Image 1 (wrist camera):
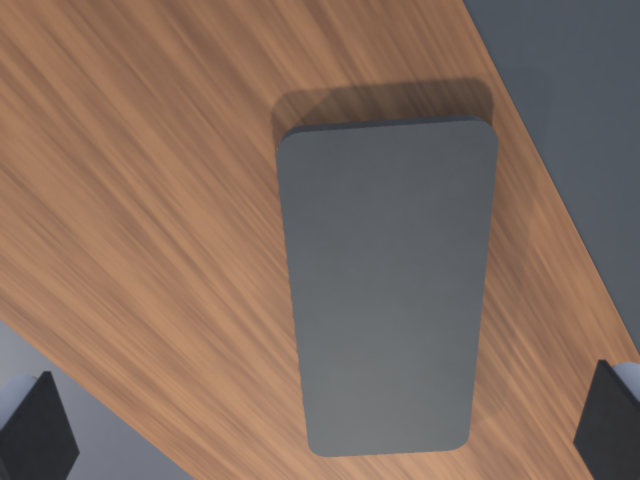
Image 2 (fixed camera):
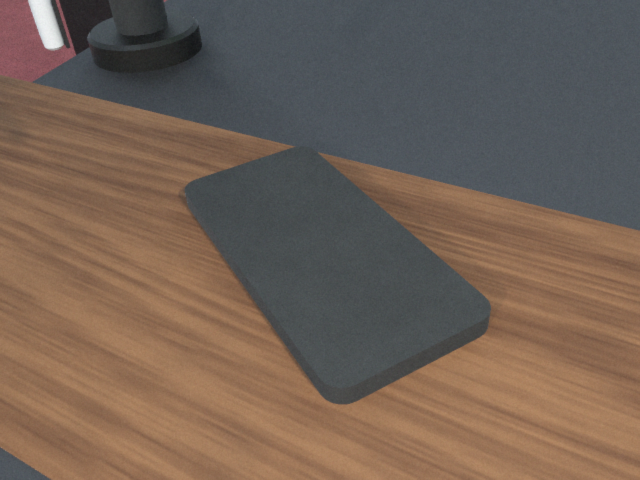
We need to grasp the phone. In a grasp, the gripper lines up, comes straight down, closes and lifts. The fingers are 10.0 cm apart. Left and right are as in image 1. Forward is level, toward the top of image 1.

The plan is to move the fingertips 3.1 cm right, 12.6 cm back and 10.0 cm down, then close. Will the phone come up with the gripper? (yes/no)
yes

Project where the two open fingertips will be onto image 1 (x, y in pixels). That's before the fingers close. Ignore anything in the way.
(282, 442) and (483, 438)

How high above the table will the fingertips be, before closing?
0.5 cm
